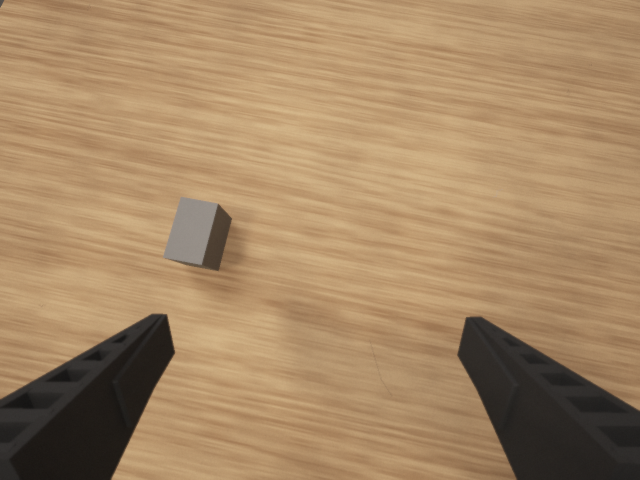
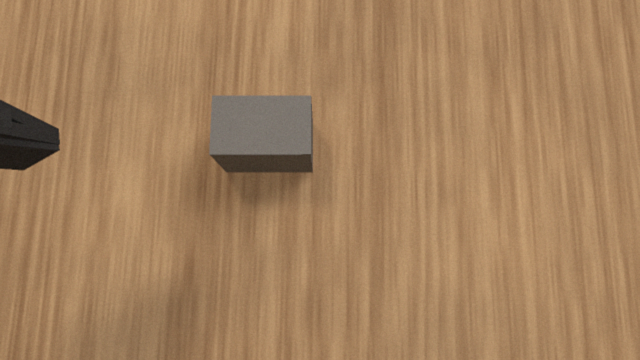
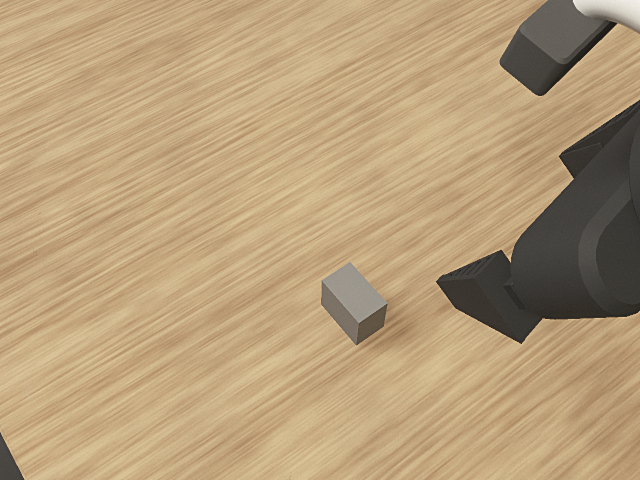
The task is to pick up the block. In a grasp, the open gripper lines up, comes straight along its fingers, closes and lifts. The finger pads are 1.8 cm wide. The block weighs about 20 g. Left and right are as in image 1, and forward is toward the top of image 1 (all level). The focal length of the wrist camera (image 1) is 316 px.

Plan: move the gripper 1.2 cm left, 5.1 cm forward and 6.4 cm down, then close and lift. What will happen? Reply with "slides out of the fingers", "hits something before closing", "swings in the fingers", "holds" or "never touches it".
hits something before closing

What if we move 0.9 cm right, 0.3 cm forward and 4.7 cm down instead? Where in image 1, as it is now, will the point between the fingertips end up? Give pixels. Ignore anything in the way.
(334, 321)

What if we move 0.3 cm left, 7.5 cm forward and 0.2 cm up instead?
(309, 147)

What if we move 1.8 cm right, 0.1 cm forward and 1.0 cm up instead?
(369, 334)

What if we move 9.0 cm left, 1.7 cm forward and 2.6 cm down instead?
(120, 292)

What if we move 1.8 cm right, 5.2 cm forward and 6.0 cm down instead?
(348, 234)

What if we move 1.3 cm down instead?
(317, 332)

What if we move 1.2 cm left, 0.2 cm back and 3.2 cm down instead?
(290, 334)
